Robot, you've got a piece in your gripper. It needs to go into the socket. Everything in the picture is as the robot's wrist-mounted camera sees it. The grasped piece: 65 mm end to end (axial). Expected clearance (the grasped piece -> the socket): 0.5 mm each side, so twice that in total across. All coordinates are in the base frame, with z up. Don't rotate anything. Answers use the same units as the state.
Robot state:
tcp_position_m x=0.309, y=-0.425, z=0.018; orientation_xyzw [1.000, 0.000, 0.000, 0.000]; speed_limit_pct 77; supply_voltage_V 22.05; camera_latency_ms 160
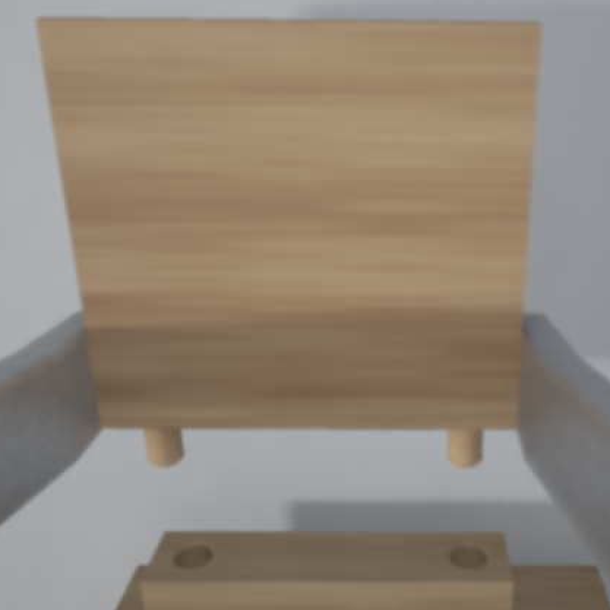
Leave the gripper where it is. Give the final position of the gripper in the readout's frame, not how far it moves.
x=0.309, y=-0.425, z=0.018
